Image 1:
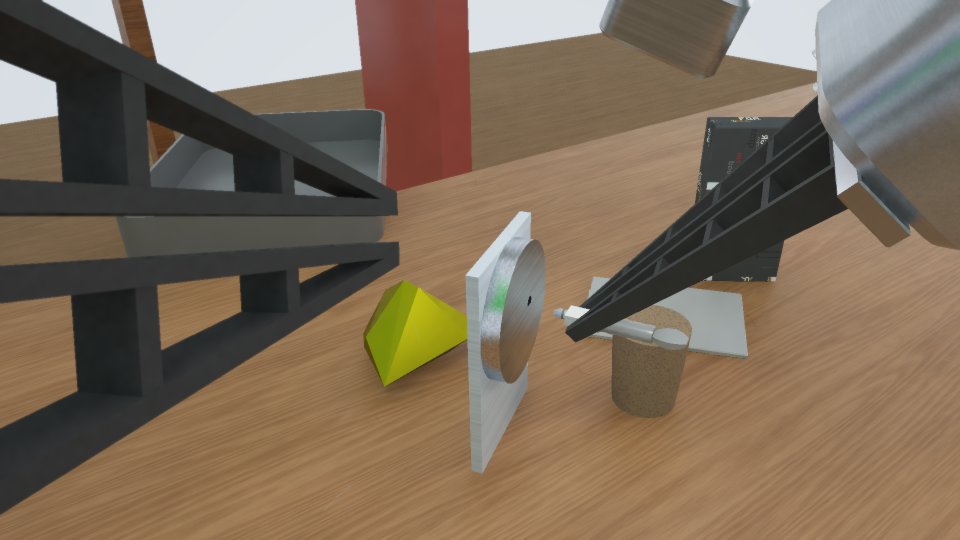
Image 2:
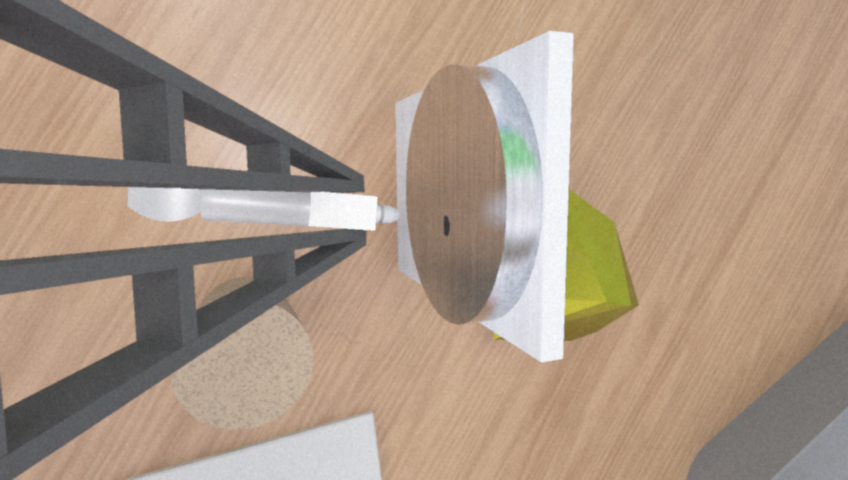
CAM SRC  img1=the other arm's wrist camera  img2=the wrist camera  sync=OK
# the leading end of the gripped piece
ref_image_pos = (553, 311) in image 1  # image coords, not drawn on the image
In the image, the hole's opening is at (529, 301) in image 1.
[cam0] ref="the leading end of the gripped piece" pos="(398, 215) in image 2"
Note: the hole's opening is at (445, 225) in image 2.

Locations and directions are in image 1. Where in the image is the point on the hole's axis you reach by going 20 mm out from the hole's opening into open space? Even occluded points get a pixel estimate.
(576, 310)

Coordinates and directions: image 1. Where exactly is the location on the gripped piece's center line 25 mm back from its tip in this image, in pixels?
(613, 325)

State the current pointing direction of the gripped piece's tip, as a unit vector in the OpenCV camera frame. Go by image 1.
[-0.88, -0.19, 0.44]

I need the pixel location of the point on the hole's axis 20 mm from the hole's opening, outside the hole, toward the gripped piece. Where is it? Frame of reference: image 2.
(362, 230)

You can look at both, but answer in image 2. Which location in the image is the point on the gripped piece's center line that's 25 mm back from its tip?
(285, 206)

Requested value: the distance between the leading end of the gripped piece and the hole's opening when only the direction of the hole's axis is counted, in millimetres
11.4

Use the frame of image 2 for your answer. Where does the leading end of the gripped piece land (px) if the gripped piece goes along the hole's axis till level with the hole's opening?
(444, 213)

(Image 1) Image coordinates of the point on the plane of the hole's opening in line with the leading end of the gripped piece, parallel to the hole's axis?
(527, 306)

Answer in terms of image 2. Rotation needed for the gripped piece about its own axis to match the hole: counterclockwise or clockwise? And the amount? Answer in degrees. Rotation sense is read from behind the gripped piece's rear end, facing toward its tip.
4.5° clockwise

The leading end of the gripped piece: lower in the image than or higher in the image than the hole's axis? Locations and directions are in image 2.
higher

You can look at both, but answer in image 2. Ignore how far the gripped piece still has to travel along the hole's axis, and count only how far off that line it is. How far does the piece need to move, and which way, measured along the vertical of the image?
2.9 mm toward the bottom

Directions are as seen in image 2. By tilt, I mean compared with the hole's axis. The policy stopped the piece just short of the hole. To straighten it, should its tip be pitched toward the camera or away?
Its tip should be pitched toward the camera.

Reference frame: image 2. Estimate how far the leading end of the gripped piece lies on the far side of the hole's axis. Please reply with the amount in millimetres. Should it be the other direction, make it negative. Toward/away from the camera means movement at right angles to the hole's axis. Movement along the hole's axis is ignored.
0.7

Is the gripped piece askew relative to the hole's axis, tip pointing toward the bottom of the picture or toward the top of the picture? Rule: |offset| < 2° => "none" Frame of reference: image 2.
down
